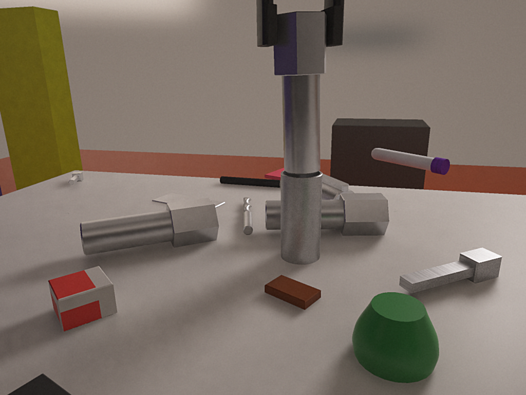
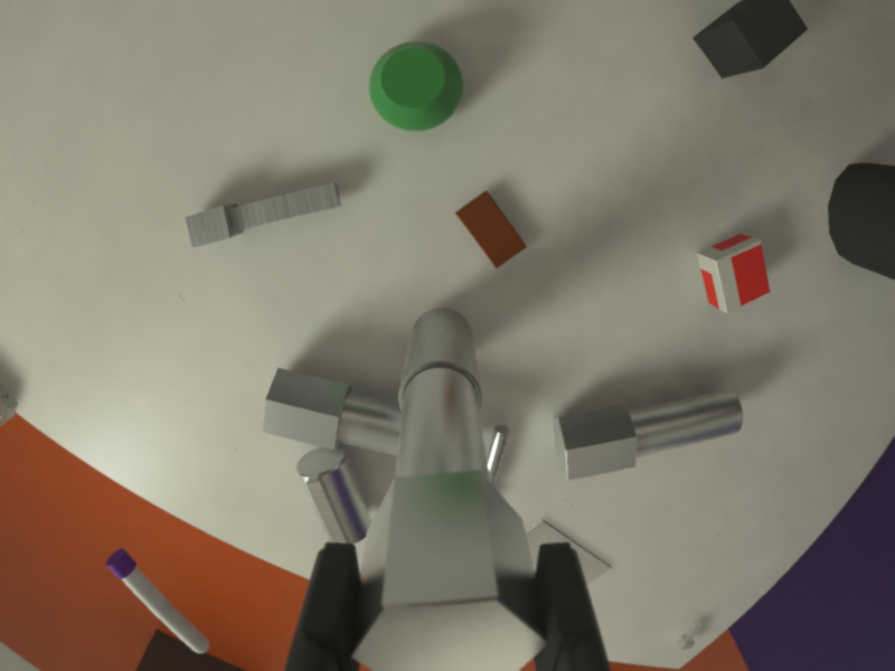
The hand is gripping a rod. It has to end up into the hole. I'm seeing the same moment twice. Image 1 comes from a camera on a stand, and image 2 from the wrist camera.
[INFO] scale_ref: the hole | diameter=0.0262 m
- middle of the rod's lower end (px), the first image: (302, 170)
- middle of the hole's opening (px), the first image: (301, 172)
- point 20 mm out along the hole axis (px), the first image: (301, 144)
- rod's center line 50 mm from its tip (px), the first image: (301, 96)
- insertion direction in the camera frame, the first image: [0.01, 0.95, 0.30]
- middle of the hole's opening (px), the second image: (440, 399)
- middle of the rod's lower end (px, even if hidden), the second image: (439, 399)
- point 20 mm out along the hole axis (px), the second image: (439, 429)
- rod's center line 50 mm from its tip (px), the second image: (442, 488)
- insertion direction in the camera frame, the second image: [0.00, -0.34, 0.94]
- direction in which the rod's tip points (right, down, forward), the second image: [-0.03, -0.34, 0.94]
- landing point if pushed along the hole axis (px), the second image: (439, 396)
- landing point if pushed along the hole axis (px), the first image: (302, 173)
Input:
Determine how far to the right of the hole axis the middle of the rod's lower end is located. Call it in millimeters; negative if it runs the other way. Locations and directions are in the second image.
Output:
-0.1
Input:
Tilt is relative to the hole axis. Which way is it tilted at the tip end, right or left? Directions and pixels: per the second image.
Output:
left
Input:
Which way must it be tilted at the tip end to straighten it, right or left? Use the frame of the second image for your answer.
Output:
right
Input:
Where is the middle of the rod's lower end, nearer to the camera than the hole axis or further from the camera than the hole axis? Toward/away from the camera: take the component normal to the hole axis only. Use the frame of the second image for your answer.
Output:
nearer
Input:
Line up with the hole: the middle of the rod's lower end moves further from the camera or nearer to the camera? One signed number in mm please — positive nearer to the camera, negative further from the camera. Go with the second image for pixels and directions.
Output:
-1.2
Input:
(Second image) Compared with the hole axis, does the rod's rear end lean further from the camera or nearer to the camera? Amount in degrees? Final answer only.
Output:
0°
